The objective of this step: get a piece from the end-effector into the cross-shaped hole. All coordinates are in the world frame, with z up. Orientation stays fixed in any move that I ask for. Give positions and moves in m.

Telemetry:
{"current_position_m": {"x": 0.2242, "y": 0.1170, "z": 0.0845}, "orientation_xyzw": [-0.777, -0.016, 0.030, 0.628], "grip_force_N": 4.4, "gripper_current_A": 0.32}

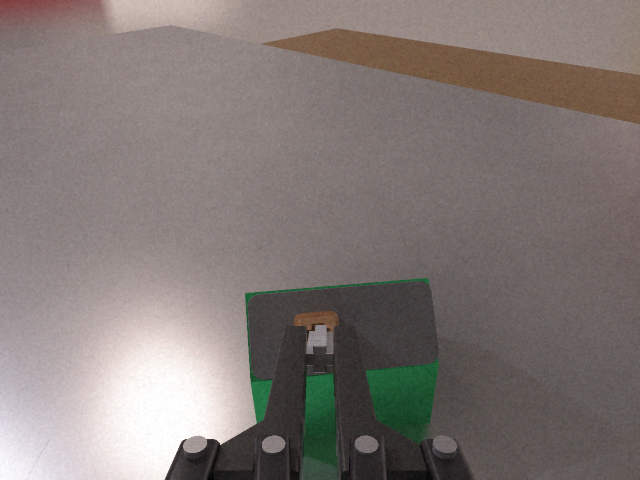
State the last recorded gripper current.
0.32 A
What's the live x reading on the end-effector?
0.2242
